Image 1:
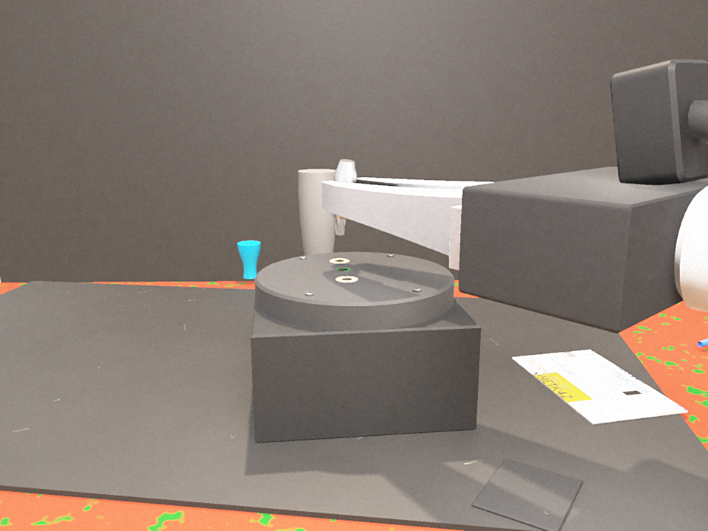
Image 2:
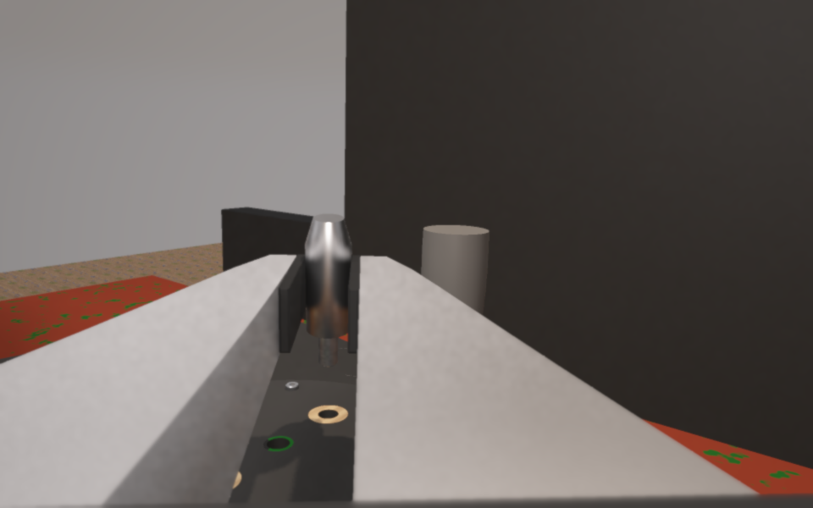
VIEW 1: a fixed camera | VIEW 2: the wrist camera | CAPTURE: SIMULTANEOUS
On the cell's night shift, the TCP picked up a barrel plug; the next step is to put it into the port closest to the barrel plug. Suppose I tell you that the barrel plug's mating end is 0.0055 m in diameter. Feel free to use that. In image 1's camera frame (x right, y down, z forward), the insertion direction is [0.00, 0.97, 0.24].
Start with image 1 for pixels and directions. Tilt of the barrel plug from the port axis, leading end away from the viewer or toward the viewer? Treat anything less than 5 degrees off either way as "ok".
Away
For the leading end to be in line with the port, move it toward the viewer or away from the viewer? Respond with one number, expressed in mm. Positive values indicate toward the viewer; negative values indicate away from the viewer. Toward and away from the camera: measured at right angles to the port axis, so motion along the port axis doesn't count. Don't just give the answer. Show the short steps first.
Image 1: leading end at x=339, y=234, port at x=339, y=260
Image 2: leading end at x=328, y=363, port at x=328, y=414
Let g be the gap along the axis, d the offset away from image 1's camera, and s the offset to the right in image 1
s ≈ -0.1 mm
In image 1 it looks 14.6 mm out along the axis: 0.97 g + 0.24 d = 14.6
In image 2 it looks 0.0 mm across the axis (right is positive): 0.7 d + 0.72 s = 0.0
Solving: g = 15.0 mm, d = 0.1 mm
Answer: 0.1
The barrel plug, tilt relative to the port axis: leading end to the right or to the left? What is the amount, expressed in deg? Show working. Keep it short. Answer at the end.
Leading end at x=339, y=234
30 mm back along its center line: x=344, y=182
If it were straight, that would be at x=338, y=181
The difference has a component of 6.2 px to the right
At about 1.83 px/mm, that's 6.2 / 1.83 = 3.4 mm
Its rear end leans asin(3.4 / 30) = 7° that way, so its leading end points to the left
Answer: 7 degrees left
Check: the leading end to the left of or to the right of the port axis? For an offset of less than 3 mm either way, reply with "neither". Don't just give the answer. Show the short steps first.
Leading end at x=339, y=234, port at x=339, y=260
Gap along the axis ≈ 15.0 mm
Pushed straight in, it lands at x=339, y=260
Its miss has a component of 0.1 px to the left
Scale that way ≈ 1.77 px/mm
Offset = 0.1 / 1.77 = 0.1 mm
Answer: neither
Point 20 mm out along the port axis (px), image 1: x=339, y=226
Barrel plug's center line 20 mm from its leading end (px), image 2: x=328, y=297
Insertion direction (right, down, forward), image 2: [-0.03, 0.98, 0.19]
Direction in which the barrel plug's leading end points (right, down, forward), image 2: [-0.05, 0.94, 0.35]
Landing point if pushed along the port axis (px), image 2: x=328, y=413
